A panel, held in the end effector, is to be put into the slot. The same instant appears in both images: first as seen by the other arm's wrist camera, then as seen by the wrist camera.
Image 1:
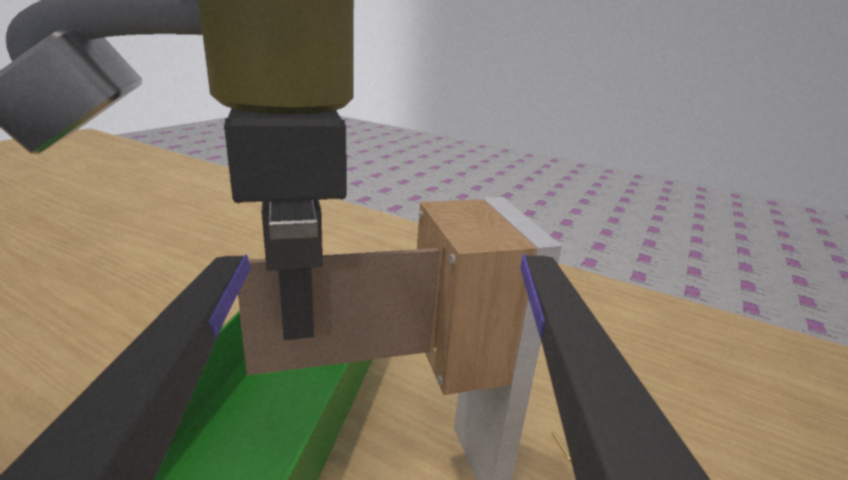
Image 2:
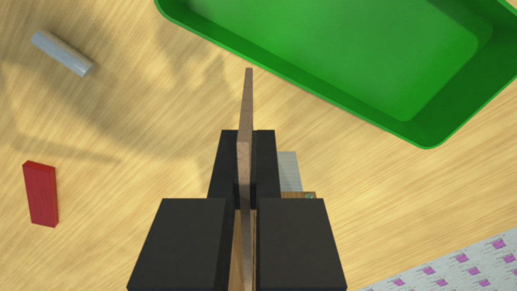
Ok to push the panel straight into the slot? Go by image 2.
Yes. It's lined up and straight, so push it straight in.
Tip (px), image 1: (433, 302)
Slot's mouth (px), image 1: (439, 301)
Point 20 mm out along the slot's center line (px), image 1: (400, 305)
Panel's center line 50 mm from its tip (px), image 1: (333, 312)
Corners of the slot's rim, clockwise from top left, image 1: (442, 246), (445, 250), (435, 352), (433, 347)
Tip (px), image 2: (250, 244)
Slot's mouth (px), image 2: (250, 247)
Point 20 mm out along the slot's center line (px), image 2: (249, 225)
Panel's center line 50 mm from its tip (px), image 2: (248, 179)
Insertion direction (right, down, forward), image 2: [0.00, 0.82, 0.58]
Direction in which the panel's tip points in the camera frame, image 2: [0.00, 0.81, 0.58]
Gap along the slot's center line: 2.9 mm
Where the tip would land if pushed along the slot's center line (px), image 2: (250, 247)
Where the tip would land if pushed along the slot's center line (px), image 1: (439, 302)

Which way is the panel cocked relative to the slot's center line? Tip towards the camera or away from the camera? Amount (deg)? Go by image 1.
0 degrees
